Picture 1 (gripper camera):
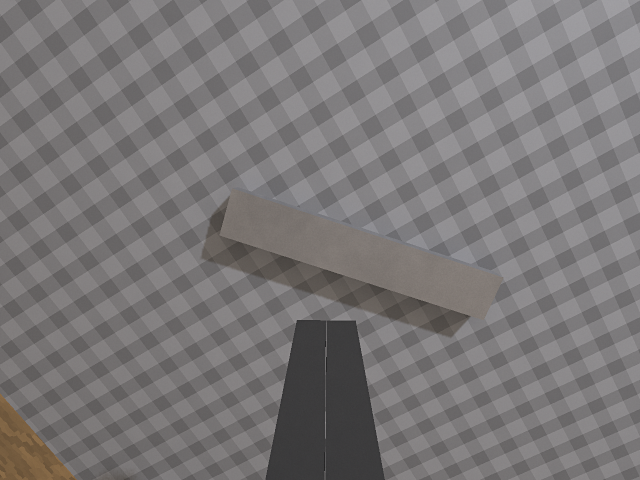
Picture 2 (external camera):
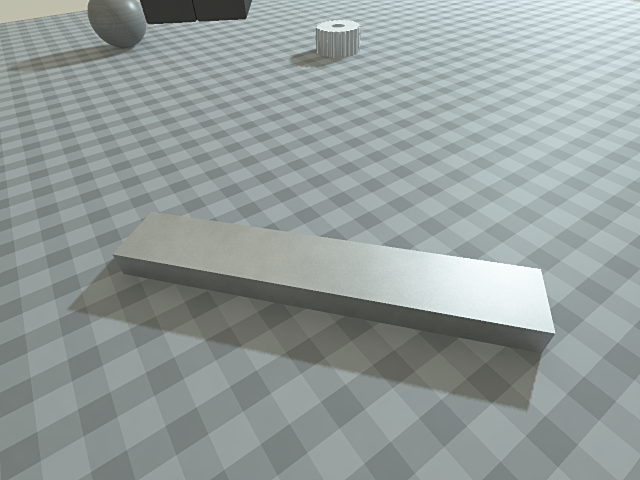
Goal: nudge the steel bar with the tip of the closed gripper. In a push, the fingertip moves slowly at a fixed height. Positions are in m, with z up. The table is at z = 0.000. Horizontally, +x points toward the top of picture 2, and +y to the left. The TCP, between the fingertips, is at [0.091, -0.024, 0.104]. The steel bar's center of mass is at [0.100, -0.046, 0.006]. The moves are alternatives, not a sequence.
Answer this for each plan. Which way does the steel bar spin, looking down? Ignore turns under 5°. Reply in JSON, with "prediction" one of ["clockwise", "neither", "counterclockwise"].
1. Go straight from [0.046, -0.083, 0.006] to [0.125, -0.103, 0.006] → {"prediction": "counterclockwise"}
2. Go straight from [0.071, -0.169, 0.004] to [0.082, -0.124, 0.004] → {"prediction": "neither"}
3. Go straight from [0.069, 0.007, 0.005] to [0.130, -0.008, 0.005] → {"prediction": "clockwise"}
